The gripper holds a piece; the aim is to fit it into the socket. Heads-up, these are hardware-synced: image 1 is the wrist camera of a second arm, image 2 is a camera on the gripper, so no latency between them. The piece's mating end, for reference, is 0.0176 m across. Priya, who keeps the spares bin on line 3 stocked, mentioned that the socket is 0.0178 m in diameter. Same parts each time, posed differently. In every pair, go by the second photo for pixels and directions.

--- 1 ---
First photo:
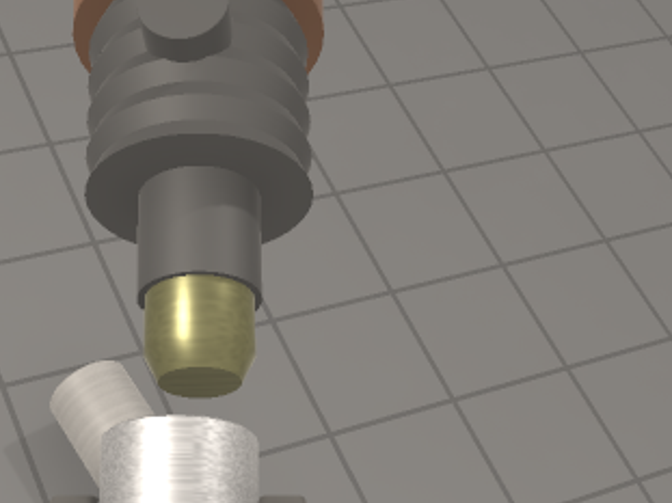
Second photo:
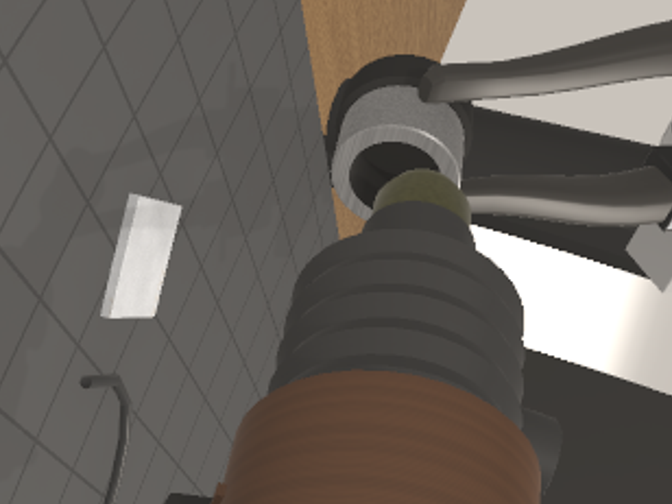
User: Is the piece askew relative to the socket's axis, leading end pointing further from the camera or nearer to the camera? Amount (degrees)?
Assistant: 1° nearer
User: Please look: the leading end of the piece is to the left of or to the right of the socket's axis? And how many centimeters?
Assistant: 0.58 cm right
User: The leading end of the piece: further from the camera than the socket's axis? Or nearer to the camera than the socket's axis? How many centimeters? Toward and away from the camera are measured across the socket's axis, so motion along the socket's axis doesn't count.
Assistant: 0.24 cm nearer
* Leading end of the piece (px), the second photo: [424, 197]
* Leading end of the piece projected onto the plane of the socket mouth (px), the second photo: [427, 174]

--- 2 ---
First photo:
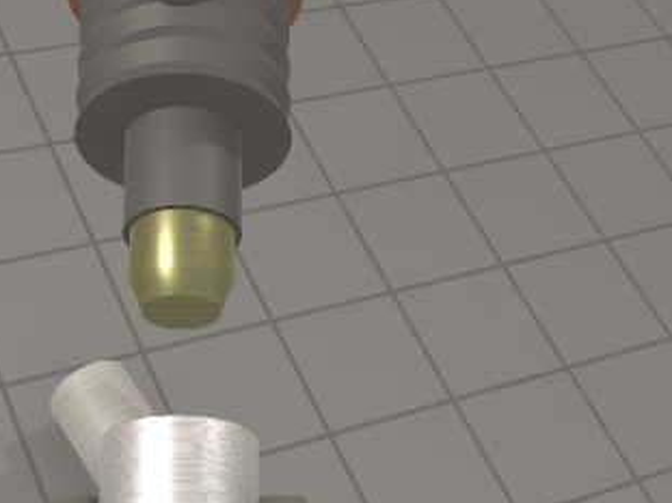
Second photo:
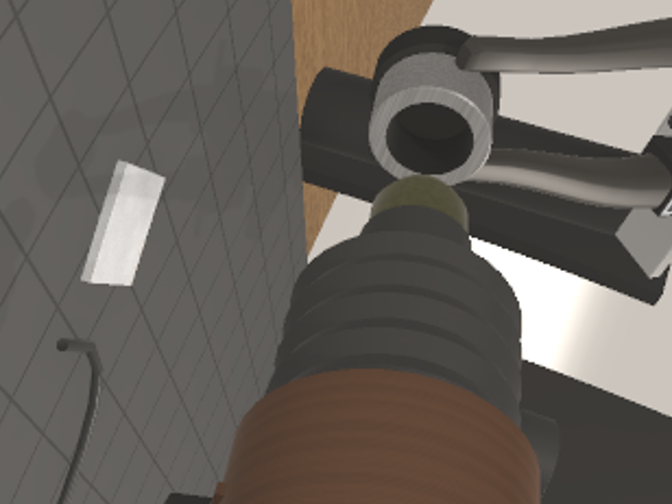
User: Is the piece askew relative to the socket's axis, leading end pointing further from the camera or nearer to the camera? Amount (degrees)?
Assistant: 0°
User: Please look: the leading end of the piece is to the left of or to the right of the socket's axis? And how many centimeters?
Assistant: 0.00 cm
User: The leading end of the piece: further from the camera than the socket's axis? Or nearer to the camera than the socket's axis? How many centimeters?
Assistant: 0.00 cm
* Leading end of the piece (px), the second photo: [421, 203]
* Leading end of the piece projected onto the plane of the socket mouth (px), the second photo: [429, 139]

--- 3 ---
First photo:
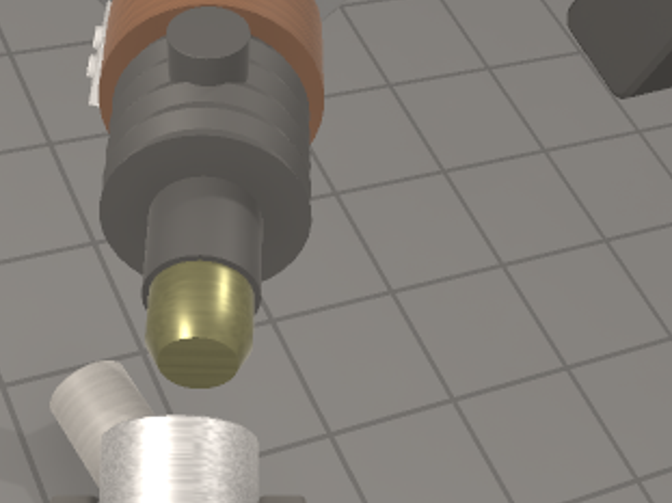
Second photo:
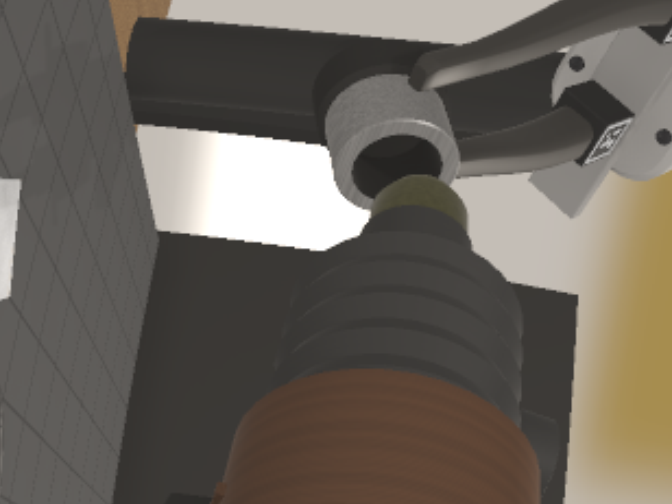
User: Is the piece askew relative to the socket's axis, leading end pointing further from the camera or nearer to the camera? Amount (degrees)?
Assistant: 10° further
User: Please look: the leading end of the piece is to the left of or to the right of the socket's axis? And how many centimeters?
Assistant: 0.28 cm right
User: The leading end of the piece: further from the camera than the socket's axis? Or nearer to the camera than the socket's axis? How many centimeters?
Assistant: 0.16 cm nearer
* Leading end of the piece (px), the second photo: [421, 203]
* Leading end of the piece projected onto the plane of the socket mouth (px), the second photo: [409, 160]

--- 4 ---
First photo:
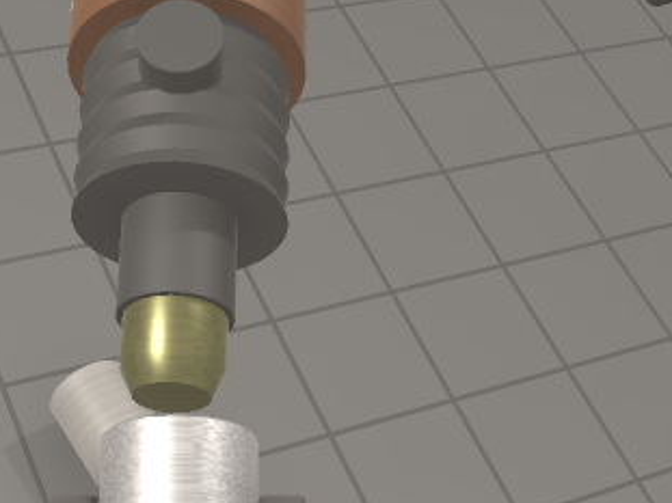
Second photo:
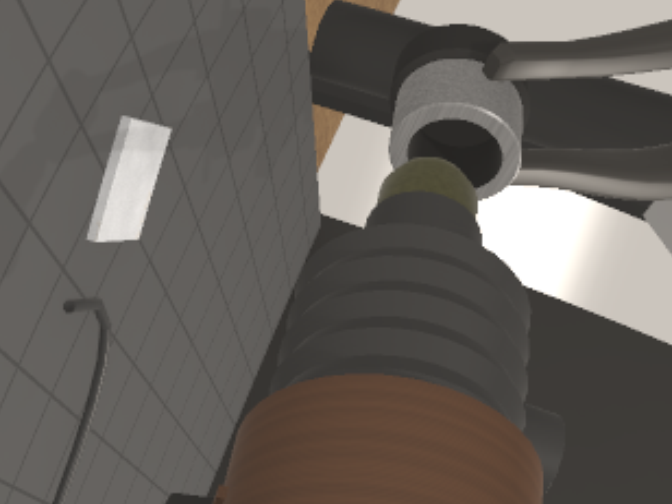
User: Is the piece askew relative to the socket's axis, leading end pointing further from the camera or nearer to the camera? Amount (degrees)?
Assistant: 2° further
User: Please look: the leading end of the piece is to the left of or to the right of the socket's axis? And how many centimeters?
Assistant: 0.38 cm left
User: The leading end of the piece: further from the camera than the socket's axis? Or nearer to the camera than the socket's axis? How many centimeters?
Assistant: 0.05 cm further
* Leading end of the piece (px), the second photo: [430, 185]
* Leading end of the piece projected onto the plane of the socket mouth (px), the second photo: [434, 155]

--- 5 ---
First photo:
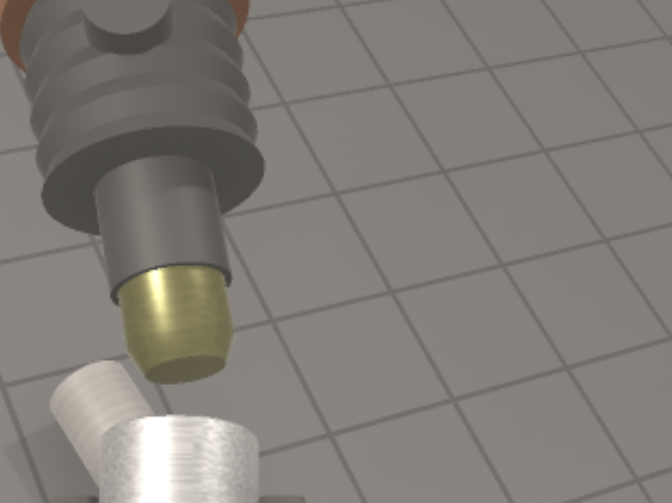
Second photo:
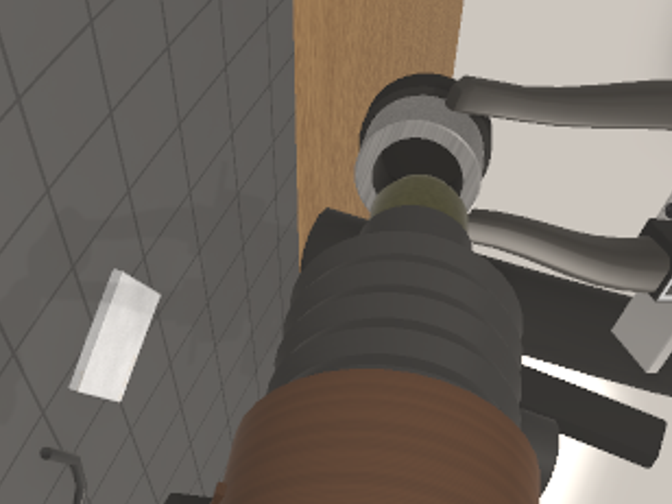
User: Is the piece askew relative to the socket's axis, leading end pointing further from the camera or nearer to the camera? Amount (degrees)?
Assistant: 10° nearer
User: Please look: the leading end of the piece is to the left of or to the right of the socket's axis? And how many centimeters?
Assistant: 0.17 cm right
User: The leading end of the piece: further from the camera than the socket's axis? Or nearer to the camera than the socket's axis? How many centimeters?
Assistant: 0.06 cm nearer
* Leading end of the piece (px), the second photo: [421, 203]
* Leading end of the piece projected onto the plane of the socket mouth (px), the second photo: [426, 178]

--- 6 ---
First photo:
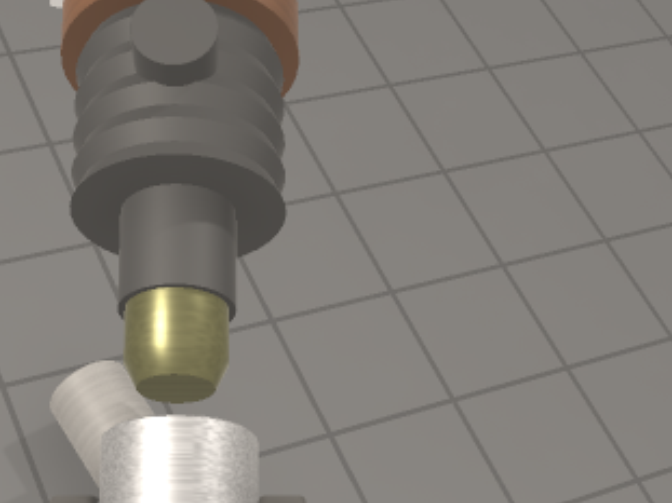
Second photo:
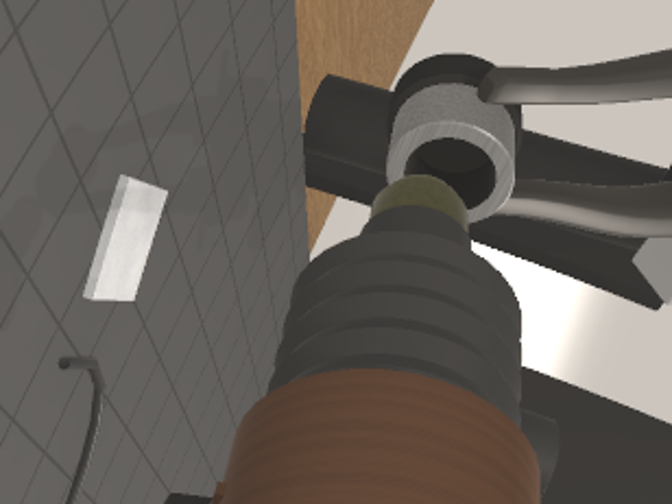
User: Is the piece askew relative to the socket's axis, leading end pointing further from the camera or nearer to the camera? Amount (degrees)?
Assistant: 0°
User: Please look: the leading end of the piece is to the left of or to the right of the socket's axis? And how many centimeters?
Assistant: 0.48 cm left
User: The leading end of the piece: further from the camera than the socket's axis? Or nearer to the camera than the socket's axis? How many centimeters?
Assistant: 0.04 cm nearer
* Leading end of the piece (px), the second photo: [421, 203]
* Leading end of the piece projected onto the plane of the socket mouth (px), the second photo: [425, 171]
